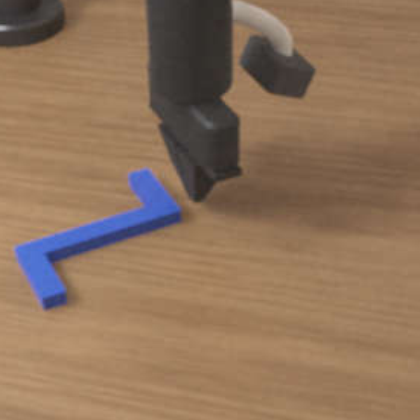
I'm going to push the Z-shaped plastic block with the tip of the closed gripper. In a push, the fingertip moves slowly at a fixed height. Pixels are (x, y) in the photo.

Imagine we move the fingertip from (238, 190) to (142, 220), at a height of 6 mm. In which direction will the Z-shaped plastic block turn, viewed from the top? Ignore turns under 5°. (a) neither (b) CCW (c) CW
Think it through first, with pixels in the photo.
In the photo, it goes mostly left.
The center of mass is at (100, 234).
The push's line passes through the center of mass.
Pushing left, through the center of mass, slides it with almost no turn.
Answer: a
